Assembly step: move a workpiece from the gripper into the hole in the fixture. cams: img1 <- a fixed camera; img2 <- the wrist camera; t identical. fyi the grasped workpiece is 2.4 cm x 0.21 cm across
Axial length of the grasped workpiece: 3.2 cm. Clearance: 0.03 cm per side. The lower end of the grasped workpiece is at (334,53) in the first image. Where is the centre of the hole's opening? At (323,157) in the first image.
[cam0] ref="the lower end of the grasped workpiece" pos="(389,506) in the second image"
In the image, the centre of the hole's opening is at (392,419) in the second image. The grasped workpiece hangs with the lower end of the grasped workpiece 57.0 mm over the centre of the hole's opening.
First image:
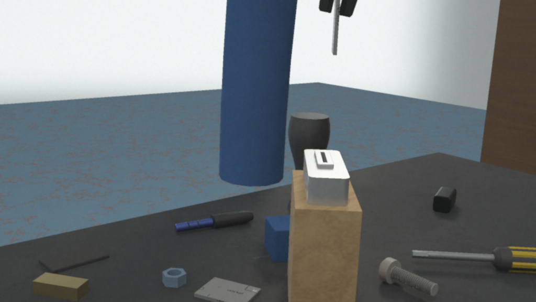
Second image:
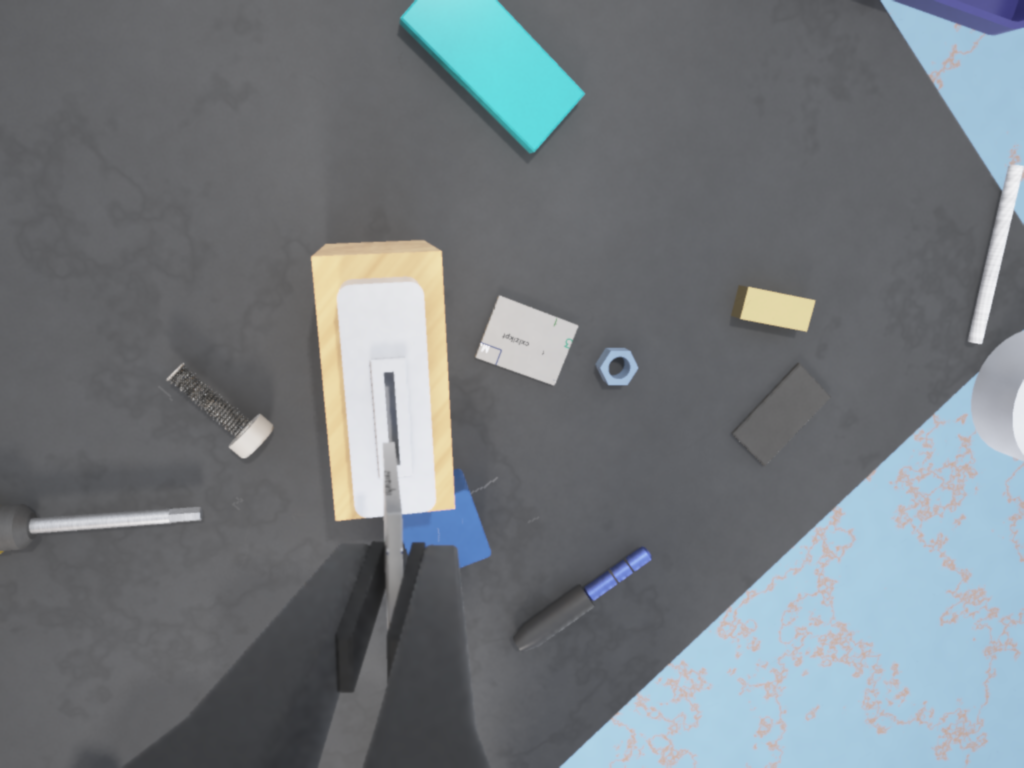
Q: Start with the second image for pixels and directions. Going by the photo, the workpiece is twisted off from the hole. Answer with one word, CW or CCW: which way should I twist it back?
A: CCW
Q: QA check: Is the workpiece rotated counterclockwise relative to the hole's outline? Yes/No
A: No
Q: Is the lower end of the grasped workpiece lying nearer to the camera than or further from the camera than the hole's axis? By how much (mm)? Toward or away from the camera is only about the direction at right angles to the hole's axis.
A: 0 mm
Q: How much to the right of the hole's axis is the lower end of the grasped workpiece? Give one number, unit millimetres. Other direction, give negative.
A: -2
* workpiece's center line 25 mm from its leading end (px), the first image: (337,5)
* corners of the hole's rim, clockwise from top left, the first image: (320,151), (324,151), (327,162), (323,162)
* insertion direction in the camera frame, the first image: [-0.04, 0.97, 0.23]
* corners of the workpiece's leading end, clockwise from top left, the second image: (382,442), (394,441), (396,568), (384,568)
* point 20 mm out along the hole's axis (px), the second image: (394,443)
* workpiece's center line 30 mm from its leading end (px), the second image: (395,587)
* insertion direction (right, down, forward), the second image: [-0.18, -0.22, 0.96]
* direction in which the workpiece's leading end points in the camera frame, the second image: [-0.18, -0.22, 0.96]
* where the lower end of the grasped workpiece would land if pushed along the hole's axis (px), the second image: (383,420)
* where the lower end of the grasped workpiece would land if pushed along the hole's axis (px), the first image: (327,157)
